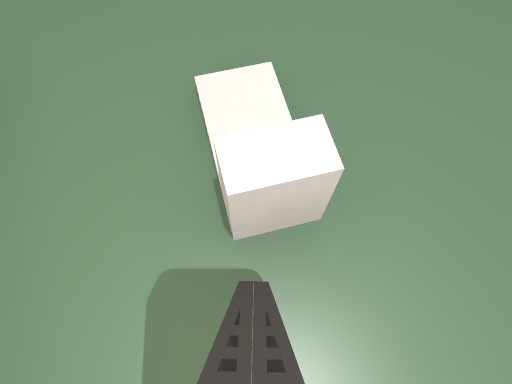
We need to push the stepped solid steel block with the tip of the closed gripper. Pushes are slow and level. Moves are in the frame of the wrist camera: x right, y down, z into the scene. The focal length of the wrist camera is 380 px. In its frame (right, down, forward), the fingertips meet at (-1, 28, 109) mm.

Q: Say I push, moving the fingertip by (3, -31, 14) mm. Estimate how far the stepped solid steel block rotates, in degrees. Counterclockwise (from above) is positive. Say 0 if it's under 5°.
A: 0
